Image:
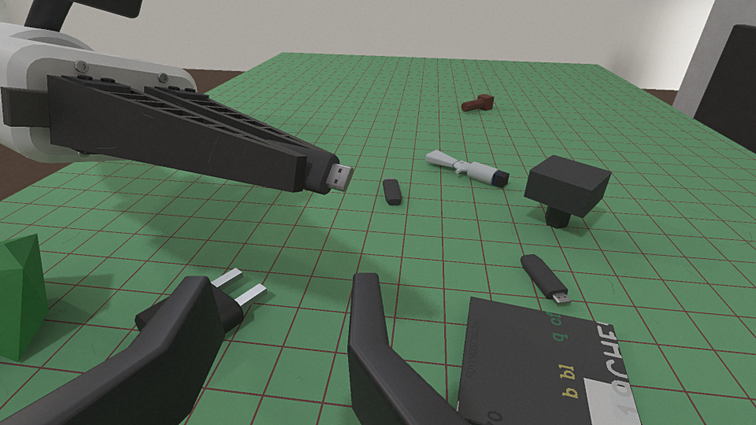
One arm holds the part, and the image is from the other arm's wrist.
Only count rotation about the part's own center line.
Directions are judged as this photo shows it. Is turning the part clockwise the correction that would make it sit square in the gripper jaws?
No
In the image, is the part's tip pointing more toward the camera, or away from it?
Toward
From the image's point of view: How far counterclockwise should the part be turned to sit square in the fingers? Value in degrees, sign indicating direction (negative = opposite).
26
